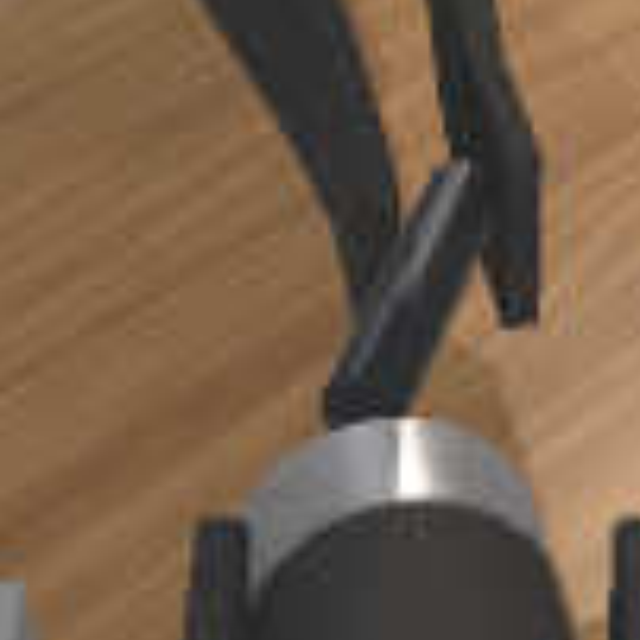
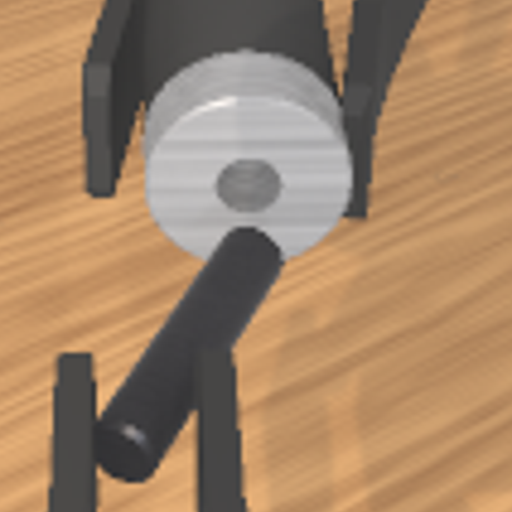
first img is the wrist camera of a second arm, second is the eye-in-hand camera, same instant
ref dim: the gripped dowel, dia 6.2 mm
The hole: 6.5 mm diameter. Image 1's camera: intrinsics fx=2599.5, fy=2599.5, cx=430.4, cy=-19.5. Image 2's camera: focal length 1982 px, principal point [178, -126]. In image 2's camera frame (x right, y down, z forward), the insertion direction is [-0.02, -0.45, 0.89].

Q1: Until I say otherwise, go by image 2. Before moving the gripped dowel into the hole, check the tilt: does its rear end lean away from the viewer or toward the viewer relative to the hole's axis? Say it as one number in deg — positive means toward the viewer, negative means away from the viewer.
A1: 3
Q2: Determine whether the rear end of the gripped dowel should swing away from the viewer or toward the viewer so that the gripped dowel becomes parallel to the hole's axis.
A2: away
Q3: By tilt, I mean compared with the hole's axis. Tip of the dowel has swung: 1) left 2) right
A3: 2
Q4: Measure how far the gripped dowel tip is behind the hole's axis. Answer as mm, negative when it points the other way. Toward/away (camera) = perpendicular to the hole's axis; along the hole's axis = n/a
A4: -1.0
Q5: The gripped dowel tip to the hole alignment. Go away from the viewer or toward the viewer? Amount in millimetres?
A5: away, 1.0 mm
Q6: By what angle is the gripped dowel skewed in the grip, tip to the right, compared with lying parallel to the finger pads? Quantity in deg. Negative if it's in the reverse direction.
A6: 25
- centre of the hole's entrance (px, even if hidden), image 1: [382, 538]
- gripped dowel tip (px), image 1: [359, 417]
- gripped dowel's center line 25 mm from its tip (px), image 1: [452, 220]
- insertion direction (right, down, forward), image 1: [0.17, 0.47, -0.86]
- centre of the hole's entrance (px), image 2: [248, 185]
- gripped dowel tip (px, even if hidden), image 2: [254, 251]
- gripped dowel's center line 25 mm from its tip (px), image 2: [141, 422]
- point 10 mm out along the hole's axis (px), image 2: [254, 249]
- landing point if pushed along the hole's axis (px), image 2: [247, 177]
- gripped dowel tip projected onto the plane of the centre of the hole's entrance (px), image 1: [384, 526]
